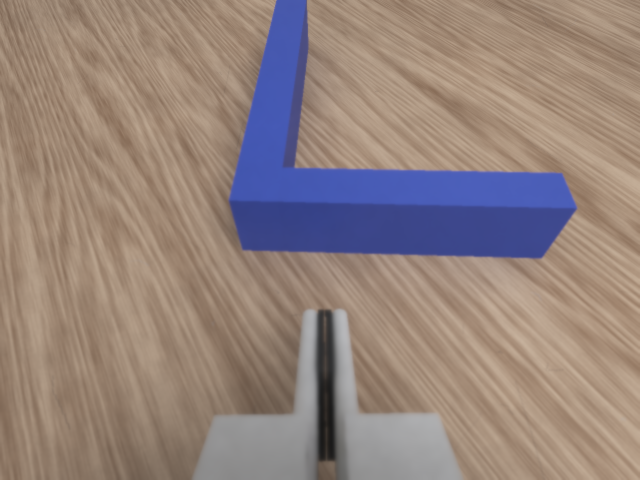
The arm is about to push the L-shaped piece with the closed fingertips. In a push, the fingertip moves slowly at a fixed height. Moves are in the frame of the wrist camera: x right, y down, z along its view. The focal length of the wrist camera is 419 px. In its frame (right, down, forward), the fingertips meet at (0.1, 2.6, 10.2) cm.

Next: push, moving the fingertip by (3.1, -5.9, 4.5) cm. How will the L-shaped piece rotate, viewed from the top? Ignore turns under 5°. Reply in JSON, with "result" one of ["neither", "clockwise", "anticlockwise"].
{"result": "anticlockwise"}
